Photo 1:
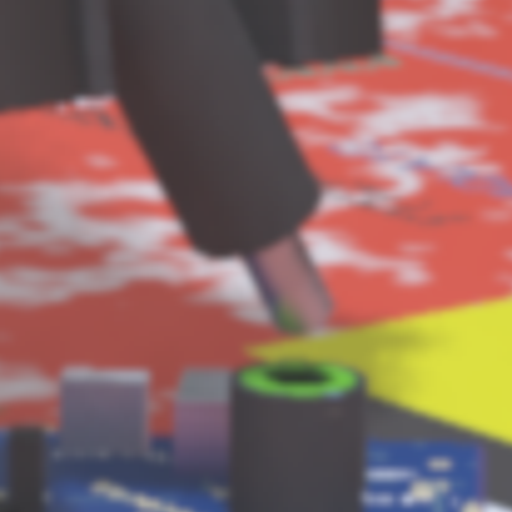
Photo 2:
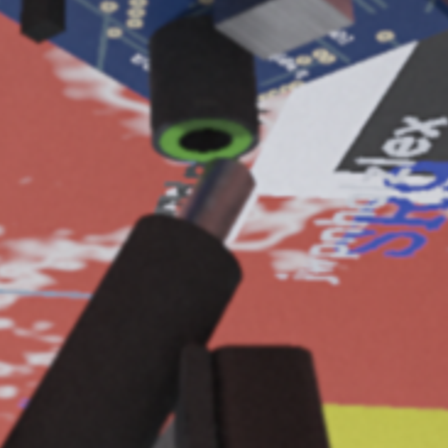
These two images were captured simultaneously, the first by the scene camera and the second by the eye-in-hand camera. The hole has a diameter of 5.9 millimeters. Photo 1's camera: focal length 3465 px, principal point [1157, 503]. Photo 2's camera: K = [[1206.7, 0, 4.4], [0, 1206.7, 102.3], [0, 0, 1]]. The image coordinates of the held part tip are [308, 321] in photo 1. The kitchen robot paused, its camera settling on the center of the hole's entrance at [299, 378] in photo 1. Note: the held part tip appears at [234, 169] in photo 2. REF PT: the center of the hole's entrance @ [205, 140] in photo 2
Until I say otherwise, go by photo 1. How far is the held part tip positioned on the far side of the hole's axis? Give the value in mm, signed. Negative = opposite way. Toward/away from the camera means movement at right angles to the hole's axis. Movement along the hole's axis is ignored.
3
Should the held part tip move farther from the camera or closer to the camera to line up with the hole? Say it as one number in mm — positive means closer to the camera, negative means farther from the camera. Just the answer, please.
3
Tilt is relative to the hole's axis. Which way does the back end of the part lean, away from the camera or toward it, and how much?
Toward the camera, 18 degrees.
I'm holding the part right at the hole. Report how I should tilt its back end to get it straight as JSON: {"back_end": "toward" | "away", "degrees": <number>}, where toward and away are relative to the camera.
{"back_end": "away", "degrees": 18}
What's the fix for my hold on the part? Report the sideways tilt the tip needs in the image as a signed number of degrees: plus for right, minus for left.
-23°
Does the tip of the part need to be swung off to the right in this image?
No.
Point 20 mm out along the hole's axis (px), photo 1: [302, 143]
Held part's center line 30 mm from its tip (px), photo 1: [159, 24]
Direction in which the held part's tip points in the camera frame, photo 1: [0.25, 0.75, 0.61]
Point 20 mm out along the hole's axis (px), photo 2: [215, 323]
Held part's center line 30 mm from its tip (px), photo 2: [95, 414]
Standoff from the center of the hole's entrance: 4 mm
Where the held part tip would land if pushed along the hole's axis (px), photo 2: [232, 133]
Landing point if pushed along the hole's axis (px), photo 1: [307, 368]
